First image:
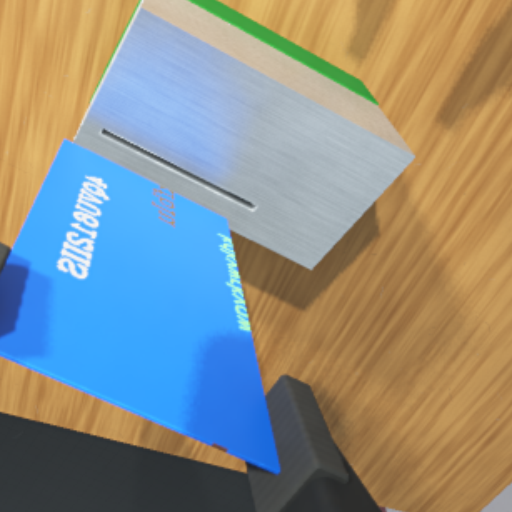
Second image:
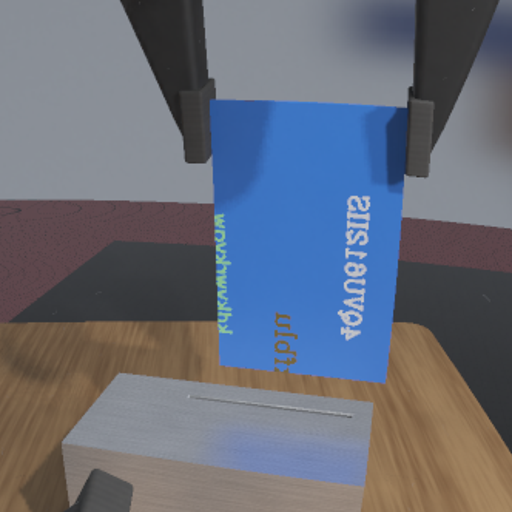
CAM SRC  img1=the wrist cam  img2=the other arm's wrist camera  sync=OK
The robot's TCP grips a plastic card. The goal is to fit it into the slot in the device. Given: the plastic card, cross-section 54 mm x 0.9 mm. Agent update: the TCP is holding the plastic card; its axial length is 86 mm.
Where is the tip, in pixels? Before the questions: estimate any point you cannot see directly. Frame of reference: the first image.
(146, 180)
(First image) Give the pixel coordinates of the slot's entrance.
(179, 170)
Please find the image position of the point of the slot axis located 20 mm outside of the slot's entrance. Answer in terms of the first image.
(177, 204)
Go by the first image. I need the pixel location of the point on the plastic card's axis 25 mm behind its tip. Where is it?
(143, 221)
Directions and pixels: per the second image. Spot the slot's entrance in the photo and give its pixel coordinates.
(269, 406)
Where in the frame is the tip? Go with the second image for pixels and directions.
(301, 373)
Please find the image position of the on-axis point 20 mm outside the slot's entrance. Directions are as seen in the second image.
(271, 350)
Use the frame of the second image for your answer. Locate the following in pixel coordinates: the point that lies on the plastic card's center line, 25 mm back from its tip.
(304, 303)
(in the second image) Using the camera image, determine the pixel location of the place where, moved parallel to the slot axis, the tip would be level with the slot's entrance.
(299, 407)
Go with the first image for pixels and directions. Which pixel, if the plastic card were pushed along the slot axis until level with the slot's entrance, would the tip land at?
(149, 161)
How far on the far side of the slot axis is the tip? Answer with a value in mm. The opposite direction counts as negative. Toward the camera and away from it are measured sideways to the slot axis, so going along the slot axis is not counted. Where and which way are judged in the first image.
-2.2
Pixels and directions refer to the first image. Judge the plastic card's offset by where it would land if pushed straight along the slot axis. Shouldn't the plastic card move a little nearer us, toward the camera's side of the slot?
No
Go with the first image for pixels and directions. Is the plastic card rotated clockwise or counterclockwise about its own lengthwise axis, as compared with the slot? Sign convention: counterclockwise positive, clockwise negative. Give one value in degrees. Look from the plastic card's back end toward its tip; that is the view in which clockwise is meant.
0.0
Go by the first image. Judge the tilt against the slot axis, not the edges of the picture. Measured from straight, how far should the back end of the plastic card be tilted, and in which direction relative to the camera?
5.1°, away from the camera
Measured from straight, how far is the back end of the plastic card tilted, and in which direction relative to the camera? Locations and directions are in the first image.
5.1°, toward the camera
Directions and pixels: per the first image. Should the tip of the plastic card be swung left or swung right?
It should be swung right.
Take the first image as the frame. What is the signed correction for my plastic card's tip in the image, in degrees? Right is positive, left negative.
2.5°
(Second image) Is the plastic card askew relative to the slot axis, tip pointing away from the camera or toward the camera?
away
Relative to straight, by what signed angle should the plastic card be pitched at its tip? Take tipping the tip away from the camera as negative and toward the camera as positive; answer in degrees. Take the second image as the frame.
+5.6°
